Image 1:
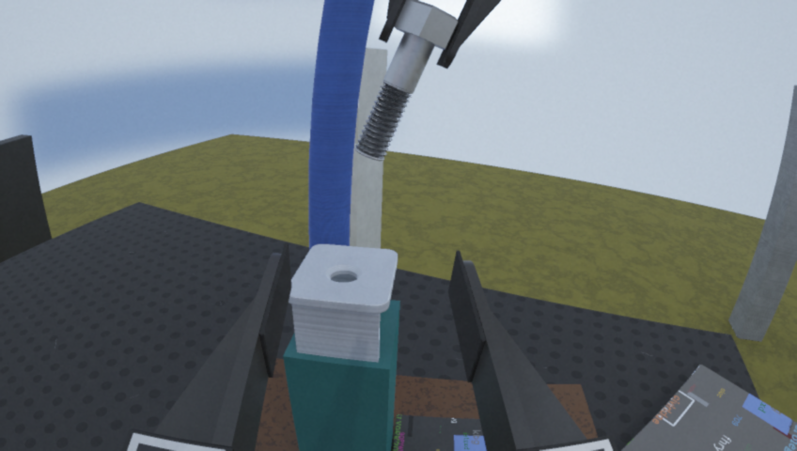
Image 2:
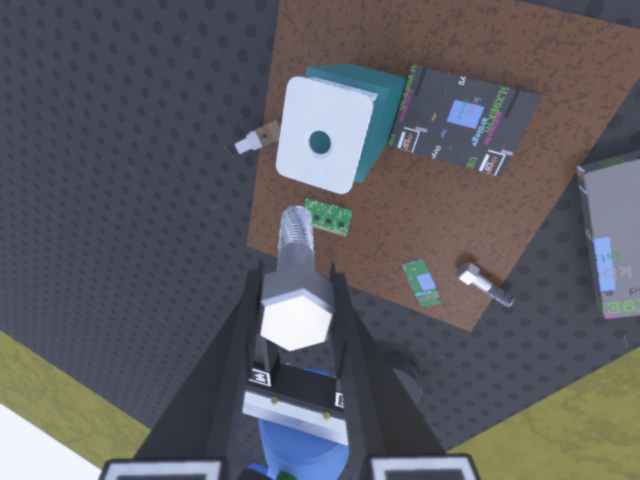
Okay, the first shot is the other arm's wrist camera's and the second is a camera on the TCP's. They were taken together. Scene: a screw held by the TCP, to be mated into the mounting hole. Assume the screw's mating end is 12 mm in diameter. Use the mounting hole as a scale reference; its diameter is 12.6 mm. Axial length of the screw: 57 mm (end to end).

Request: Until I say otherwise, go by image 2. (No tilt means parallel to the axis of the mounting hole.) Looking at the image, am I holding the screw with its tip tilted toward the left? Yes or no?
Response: Yes
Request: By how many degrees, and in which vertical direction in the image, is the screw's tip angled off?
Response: 3° up
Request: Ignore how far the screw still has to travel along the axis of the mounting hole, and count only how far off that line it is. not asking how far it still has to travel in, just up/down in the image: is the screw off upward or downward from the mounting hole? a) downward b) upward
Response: a
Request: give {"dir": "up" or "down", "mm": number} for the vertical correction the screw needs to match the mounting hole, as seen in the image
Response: {"dir": "up", "mm": 16.2}
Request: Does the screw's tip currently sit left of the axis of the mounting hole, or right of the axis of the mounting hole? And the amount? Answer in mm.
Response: Right, 9.3 mm
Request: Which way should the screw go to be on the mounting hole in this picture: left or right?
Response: left
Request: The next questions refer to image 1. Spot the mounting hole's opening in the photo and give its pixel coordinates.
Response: (343, 273)
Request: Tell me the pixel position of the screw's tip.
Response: (368, 154)
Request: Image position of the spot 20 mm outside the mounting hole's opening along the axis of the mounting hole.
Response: (343, 232)
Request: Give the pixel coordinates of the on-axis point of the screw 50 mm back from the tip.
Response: (425, 27)
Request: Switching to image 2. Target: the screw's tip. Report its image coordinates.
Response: (296, 218)
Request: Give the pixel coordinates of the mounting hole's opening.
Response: (318, 143)
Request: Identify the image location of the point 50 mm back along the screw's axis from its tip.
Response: (295, 305)
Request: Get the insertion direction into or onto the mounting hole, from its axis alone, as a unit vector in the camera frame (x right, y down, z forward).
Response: [0.30, -0.45, 0.84]
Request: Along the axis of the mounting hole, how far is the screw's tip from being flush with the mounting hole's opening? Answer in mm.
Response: 58.3 mm
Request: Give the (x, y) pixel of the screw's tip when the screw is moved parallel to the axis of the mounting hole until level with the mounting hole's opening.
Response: (334, 175)
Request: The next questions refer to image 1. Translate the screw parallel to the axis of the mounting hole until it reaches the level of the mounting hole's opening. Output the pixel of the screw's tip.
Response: (366, 291)
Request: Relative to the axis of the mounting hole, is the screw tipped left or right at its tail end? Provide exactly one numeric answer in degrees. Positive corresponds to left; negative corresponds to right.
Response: -21
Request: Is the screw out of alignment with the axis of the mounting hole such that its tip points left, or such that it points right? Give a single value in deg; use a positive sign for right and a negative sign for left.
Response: -21
